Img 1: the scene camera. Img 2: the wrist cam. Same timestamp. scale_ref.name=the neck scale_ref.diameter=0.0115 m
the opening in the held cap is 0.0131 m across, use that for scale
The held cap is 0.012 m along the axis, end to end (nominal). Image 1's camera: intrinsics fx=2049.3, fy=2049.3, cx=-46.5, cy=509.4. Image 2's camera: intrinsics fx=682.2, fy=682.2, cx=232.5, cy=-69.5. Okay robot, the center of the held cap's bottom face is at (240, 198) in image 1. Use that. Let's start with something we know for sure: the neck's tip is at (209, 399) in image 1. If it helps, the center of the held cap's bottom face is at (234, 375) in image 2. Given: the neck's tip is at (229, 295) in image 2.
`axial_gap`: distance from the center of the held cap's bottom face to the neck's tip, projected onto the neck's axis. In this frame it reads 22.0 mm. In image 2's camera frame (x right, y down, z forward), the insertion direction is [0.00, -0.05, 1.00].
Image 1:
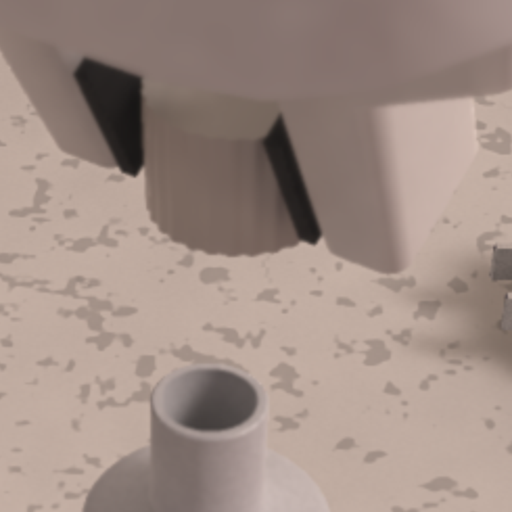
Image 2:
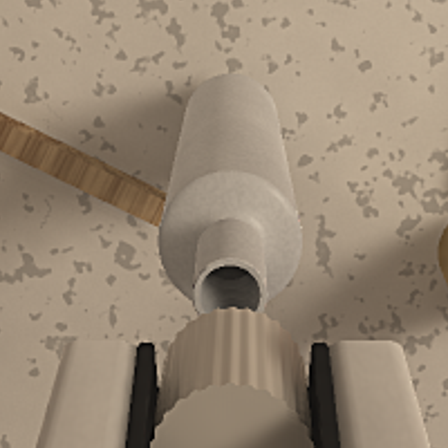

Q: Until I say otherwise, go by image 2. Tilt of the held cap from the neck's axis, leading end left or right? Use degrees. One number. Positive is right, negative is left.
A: 1
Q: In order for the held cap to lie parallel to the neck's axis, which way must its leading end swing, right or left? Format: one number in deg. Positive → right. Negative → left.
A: -1
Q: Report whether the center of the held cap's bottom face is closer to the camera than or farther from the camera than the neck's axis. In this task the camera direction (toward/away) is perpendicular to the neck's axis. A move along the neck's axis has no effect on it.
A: Closer
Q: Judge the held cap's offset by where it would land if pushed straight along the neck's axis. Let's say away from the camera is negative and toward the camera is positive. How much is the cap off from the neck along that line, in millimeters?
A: +3.3 mm
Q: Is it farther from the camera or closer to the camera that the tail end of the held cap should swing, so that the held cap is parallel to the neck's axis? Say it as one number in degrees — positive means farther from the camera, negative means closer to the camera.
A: -2
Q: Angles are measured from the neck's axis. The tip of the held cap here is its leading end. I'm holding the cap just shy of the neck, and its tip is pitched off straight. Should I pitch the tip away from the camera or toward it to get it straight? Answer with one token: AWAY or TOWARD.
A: AWAY
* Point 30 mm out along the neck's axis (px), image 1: (217, 138)
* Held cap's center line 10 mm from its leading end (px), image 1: (240, 104)
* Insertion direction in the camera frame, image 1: [0.06, 0.72, 0.69]
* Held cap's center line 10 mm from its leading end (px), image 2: (232, 444)
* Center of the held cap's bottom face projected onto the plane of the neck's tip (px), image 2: (233, 274)
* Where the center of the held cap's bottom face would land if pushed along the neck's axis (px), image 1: (233, 383)
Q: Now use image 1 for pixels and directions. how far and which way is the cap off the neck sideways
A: 2.2 mm right
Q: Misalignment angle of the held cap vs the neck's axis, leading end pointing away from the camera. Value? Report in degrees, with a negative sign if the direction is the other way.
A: 1
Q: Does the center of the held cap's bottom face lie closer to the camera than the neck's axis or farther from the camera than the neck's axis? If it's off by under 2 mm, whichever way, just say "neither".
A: Farther
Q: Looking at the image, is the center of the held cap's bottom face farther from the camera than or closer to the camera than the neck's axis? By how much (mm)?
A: 2.5 mm farther
